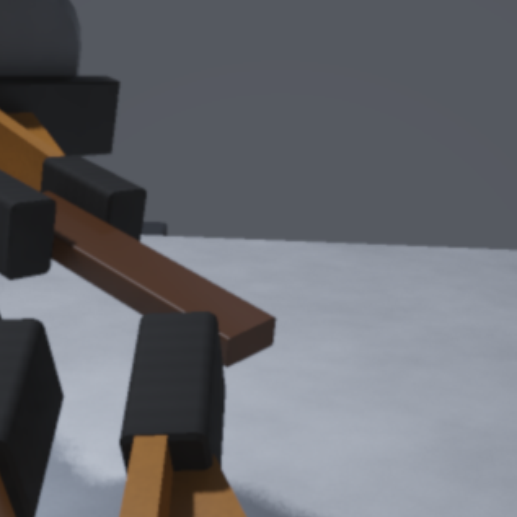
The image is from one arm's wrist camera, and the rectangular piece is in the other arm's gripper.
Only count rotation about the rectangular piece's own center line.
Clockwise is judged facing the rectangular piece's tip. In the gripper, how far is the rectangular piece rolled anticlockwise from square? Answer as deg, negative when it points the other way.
9
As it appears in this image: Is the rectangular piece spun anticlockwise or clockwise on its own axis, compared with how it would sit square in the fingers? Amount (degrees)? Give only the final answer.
anticlockwise, 9°
